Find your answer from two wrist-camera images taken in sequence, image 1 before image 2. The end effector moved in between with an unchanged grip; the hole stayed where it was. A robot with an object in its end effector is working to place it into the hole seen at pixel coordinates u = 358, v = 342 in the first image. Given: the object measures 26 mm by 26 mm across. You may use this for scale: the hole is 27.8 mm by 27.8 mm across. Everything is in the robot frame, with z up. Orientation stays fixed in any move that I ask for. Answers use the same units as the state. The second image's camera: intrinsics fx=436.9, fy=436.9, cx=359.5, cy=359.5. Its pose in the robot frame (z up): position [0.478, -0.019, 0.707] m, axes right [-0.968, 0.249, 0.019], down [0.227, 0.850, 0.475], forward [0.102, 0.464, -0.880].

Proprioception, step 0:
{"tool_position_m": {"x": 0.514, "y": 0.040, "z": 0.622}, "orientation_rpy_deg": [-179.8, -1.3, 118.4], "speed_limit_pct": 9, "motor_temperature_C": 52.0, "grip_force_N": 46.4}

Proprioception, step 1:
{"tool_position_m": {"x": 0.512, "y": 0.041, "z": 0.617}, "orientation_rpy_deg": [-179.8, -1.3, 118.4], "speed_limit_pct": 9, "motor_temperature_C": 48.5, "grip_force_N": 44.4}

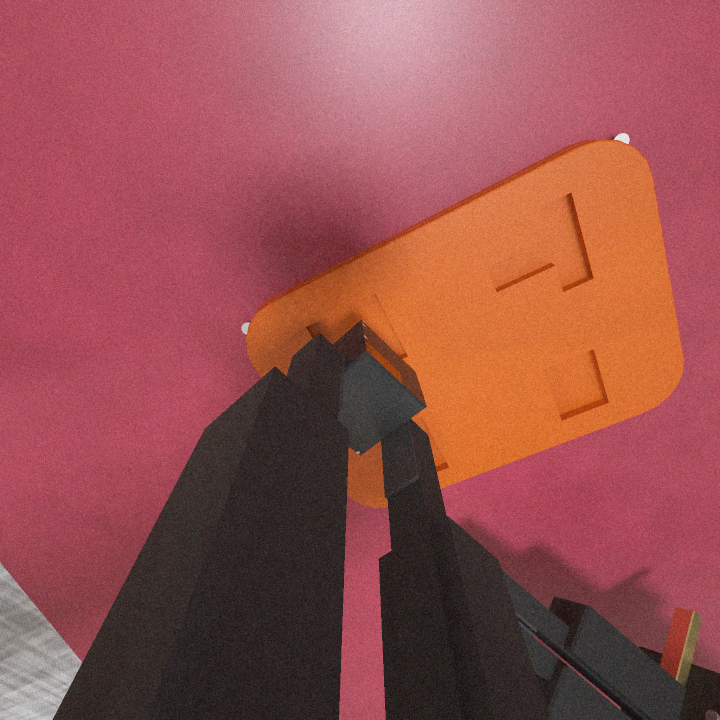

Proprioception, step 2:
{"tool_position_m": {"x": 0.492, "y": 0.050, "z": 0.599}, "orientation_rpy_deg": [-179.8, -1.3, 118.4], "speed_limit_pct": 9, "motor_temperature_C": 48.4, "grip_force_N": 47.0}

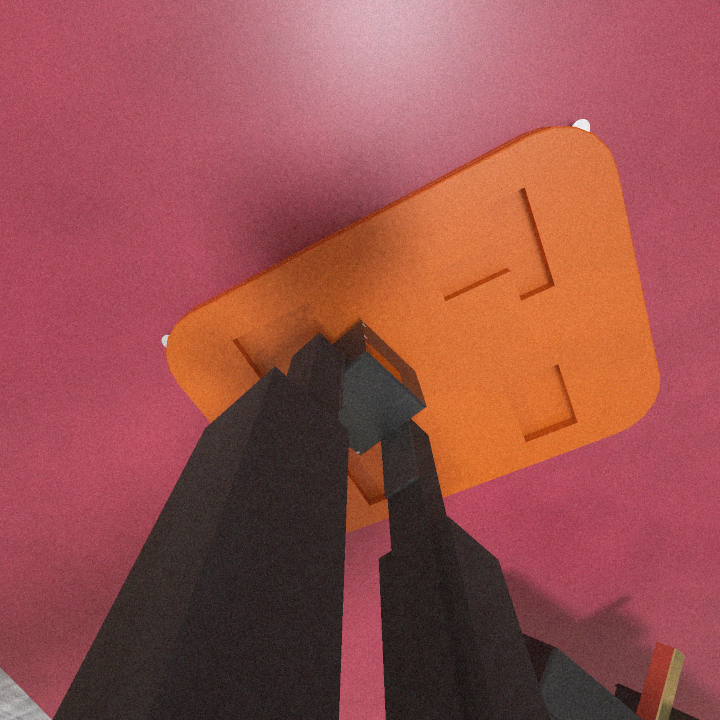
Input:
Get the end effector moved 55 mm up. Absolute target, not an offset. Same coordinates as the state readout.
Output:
{"x": 0.492, "y": 0.050, "z": 0.654}
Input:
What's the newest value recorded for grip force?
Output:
47.0 N
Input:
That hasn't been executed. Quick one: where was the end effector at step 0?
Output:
{"x": 0.514, "y": 0.040, "z": 0.622}
